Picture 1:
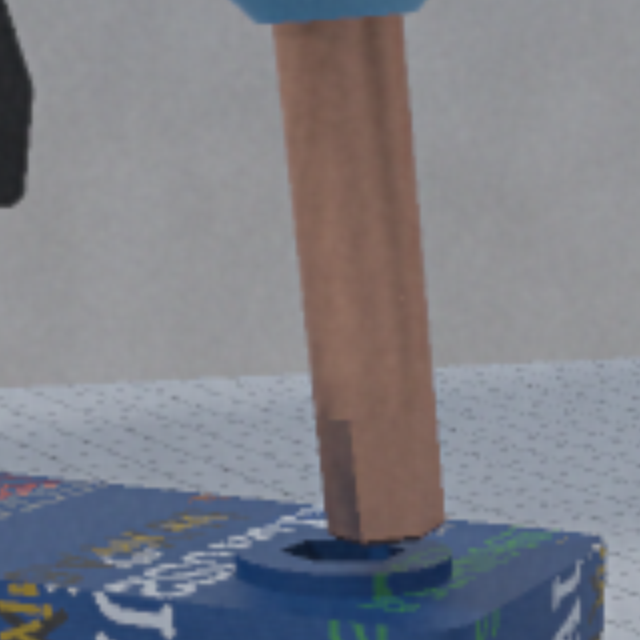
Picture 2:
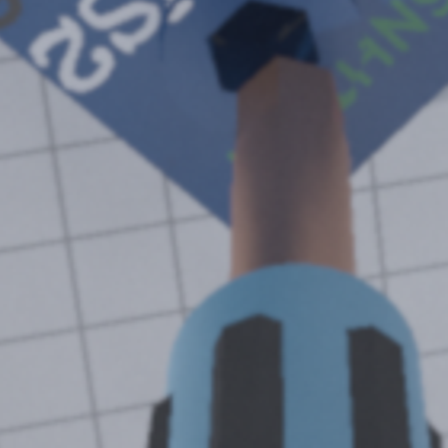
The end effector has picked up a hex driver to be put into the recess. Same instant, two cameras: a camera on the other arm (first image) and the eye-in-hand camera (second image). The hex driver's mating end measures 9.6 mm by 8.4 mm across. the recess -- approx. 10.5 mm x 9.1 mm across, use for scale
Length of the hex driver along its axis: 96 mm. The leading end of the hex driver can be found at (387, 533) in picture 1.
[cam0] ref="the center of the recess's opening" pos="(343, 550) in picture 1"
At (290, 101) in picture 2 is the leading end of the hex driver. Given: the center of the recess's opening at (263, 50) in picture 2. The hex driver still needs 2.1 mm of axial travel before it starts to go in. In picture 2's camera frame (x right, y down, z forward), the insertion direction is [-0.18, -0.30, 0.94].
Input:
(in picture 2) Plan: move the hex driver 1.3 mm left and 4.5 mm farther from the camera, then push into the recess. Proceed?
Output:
Not yet. That move goes the wrong way. Tilt the hex driver's rear end 6° right, pivoting on its tip. Move the hex driver 1.3 mm left and 4.5 mm closer to the camera. Then push it straight in.
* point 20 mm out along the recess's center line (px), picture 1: (342, 296)
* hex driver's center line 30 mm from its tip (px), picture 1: (348, 135)
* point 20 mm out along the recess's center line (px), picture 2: (288, 164)
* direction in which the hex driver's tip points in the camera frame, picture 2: [-0.08, -0.29, 0.95]
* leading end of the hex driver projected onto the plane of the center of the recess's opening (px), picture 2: (288, 90)
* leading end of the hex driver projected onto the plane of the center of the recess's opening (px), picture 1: (387, 559)
